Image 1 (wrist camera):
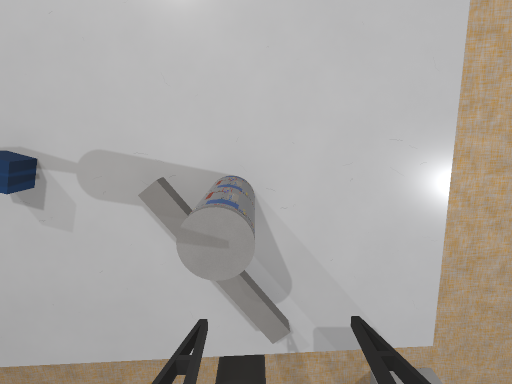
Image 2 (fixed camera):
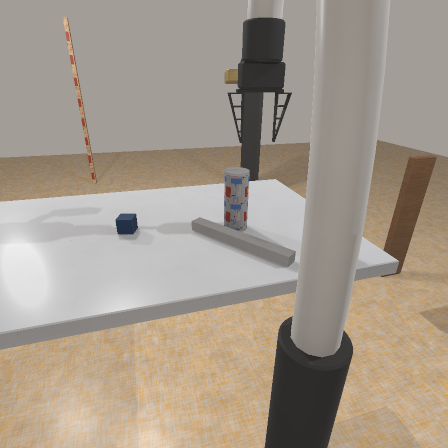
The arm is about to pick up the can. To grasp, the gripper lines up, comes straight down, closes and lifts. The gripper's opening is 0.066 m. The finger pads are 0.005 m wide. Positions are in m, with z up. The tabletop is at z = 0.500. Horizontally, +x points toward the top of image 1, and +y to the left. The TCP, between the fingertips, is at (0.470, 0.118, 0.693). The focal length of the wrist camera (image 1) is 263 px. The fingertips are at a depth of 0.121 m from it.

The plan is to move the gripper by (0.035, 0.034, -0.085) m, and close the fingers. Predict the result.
It slips out as the fingers close.

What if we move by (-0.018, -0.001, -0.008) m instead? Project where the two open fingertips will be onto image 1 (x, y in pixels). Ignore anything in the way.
(214, 344) and (344, 341)

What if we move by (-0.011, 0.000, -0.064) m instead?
(224, 274) and (317, 272)
